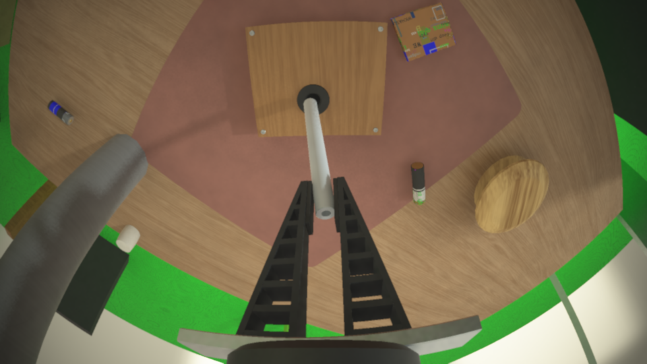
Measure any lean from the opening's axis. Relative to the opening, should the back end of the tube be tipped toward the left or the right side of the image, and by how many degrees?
Toward the left side, 9 degrees

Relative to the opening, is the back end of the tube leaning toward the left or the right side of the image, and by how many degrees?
Toward the right side, 9 degrees

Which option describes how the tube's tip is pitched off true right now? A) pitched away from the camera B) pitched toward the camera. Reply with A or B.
B

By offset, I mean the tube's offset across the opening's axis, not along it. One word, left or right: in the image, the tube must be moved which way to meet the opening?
right
